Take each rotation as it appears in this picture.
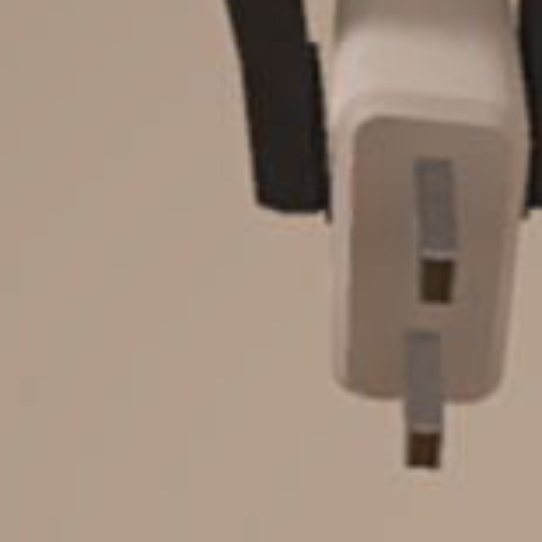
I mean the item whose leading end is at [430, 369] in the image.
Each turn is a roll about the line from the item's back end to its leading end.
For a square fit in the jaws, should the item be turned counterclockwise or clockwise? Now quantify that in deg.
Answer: 5° counterclockwise
